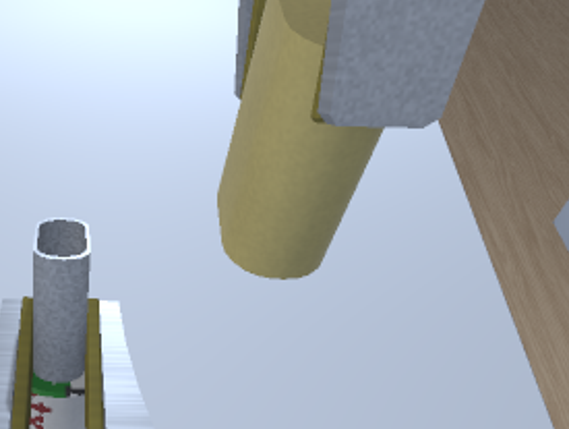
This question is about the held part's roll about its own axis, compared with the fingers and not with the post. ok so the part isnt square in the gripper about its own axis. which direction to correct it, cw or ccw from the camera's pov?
ccw
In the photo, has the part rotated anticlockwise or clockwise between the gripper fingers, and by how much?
It has rotated 4° clockwise between the fingers.
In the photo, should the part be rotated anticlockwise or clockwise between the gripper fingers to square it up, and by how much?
It should be rotated 4° anticlockwise between the fingers.
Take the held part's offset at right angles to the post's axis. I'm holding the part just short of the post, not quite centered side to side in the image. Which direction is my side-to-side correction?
Leftward.
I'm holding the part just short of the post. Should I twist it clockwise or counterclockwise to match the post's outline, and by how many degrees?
Counterclockwise, 4 degrees.
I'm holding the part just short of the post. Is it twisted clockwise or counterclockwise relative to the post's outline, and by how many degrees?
Clockwise, 4 degrees.
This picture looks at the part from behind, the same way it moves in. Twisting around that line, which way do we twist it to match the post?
Counterclockwise.
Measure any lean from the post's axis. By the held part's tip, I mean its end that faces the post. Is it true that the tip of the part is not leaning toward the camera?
Yes
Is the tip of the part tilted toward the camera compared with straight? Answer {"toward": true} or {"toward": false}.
{"toward": false}
